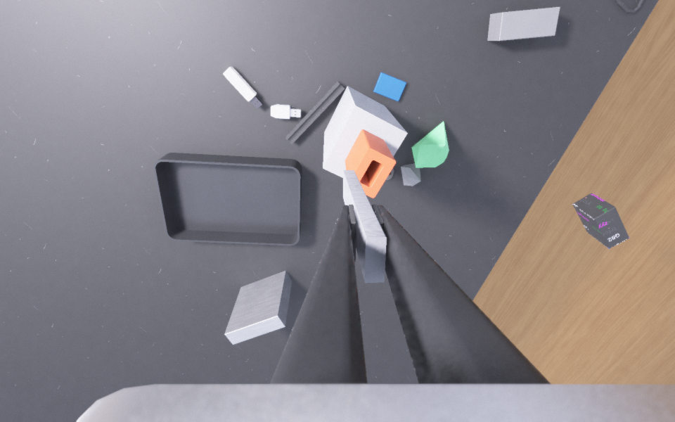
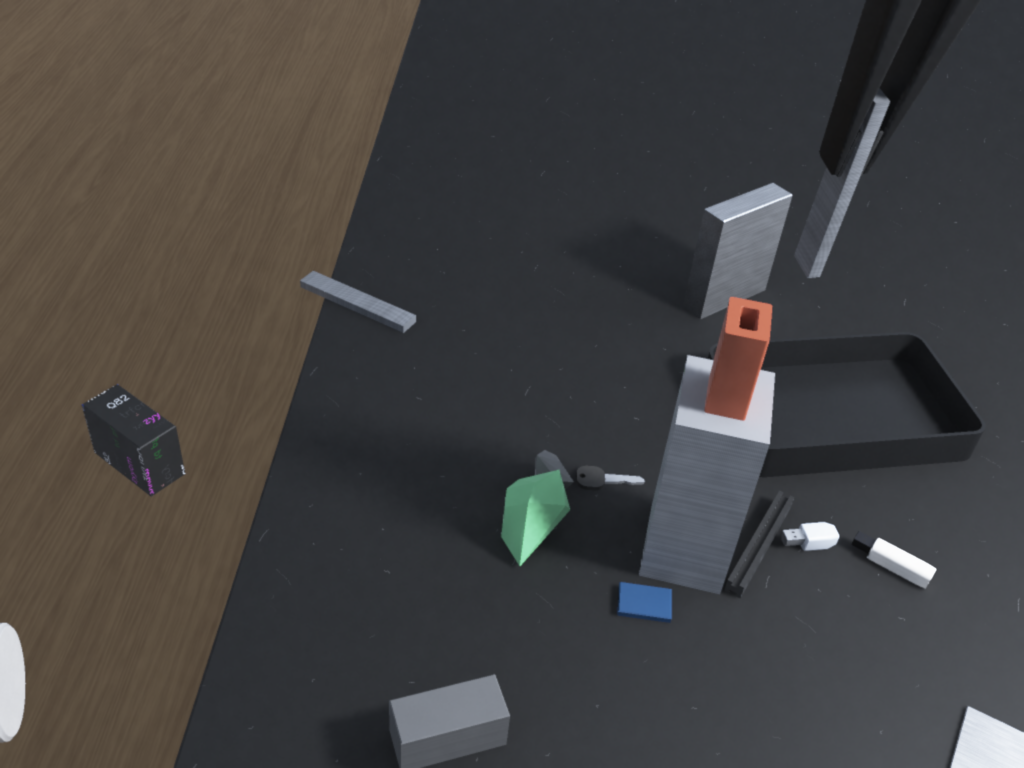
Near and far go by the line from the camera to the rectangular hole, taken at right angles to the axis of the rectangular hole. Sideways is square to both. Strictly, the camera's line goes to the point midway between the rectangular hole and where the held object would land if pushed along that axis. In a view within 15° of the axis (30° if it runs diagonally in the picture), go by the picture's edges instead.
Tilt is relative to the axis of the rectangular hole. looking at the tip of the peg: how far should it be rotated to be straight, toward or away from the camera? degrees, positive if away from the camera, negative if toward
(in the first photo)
-7°
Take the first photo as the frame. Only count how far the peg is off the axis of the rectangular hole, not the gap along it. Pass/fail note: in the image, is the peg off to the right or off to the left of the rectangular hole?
Off to the left
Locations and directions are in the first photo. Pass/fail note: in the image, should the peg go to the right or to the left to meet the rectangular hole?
To the right
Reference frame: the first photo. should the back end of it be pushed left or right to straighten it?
left
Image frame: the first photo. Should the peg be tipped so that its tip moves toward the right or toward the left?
Its tip should move toward the right.
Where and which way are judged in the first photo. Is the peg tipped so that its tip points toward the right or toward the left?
Its tip points toward the left.
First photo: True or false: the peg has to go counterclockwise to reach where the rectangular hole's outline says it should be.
False.
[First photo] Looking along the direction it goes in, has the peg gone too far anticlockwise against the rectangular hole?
Yes
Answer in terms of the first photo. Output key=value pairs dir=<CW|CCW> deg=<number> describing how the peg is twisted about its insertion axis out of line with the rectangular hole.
dir=CCW deg=27
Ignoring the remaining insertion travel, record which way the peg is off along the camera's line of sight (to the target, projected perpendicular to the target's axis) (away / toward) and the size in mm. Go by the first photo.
Toward, 11.8 mm
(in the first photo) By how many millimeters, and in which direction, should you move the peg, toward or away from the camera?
11.8 mm away from the camera
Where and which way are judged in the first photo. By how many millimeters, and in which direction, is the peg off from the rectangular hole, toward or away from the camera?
11.8 mm toward the camera
